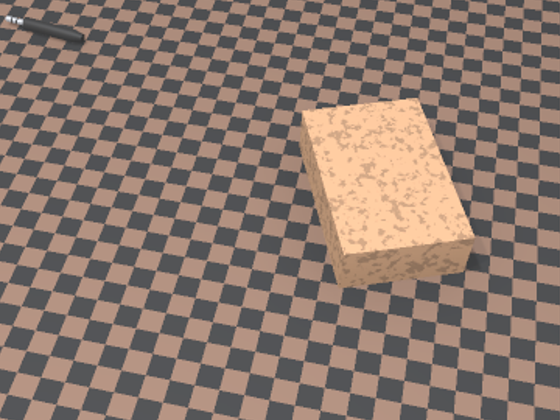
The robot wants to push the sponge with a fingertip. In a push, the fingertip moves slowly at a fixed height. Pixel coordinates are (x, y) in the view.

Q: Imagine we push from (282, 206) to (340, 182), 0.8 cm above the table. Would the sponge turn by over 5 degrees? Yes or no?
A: Yes

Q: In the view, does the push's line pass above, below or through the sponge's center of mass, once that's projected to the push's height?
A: Above it

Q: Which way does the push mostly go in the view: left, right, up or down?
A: right
